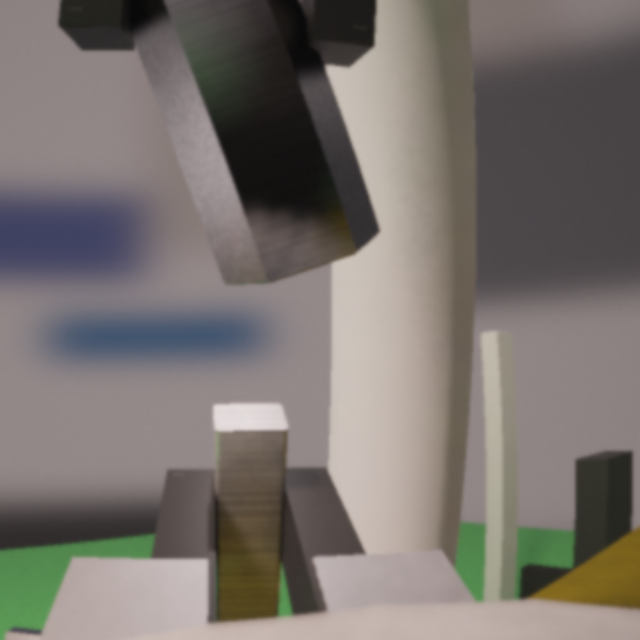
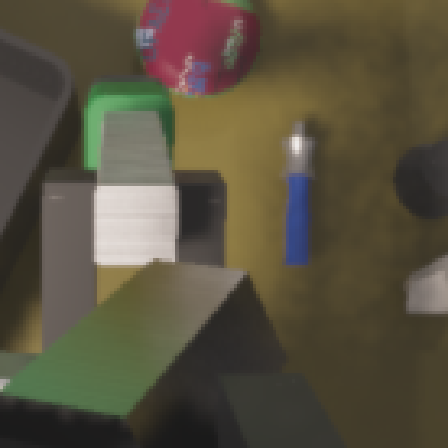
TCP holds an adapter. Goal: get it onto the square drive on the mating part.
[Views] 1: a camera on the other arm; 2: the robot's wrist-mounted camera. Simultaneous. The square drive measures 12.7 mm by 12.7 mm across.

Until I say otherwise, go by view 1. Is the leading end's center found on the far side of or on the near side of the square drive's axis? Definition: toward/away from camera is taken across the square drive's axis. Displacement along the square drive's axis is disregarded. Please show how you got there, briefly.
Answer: View 1: leading end at (303, 259), square drive at (249, 416)
View 2: leading end at (194, 343), square drive at (136, 225)
Let g be the gap along the axis, d the offset away from view 1's camera, and s the offset to the right in view 1
s ≈ 8.5 mm
In view 1 it looks 24.3 mm out along the axis: 0.93 g + 0.36 d - 0.01 s = 24.3
In view 2 it looks 16.4 mm out along the axis: 0.25 g - 0.95 d + 0.18 s = 16.4
Solving: g = 29.3 mm, d = -7.9 mm
Answer: near side
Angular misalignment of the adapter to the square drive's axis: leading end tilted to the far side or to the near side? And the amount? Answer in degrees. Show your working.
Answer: If it were straight, the adapter would be seen about 84° from end-on
It's seen about 81° from end-on
Its tail end leans 84 - 81 = 3° to the near side, so its leading end points to the far side
Answer: far side, 3°
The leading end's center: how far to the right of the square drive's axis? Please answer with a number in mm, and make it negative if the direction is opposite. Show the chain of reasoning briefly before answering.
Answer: Leading end at (303, 259), square drive at (249, 416)
Gap along the axis ≈ 29.2 mm
Pushed straight on, it lands at (298, 434)
Its miss has a component of 49.0 px right
Scale that way ≈ 5.75 px/mm
Offset = 49.0 / 5.75 = 8.5 mm
Answer: 8.5
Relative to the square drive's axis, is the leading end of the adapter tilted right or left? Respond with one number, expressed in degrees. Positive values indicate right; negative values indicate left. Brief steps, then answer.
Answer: Leading end at (303, 259)
30 mm back along its center line: (238, 76)
If it were straight, that would be at (304, 67)
The difference has a component of 65.8 px left
At about 6.61 px/mm, that's 65.8 / 6.61 = 10.0 mm
Its tail end leans asin(10.0 / 30) = 19° that way, so its leading end points right
Answer: 19
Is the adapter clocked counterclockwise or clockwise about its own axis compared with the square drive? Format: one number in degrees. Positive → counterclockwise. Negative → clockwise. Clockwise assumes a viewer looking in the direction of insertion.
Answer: -2
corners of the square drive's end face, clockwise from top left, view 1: (214, 404), (280, 404), (288, 429), (214, 430)
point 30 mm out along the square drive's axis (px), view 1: (251, 248)
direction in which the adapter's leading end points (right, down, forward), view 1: [0.34, 0.90, 0.27]
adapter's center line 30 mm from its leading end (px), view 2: (121, 431)
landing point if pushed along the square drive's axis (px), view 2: (183, 279)
